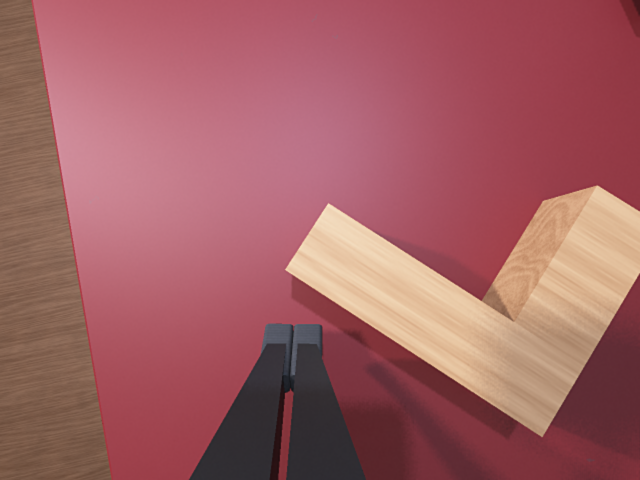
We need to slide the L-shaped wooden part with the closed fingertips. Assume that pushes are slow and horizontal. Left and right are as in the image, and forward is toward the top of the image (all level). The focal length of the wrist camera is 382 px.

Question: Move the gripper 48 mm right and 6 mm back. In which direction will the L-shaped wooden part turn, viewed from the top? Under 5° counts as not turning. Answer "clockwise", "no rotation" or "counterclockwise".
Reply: no rotation
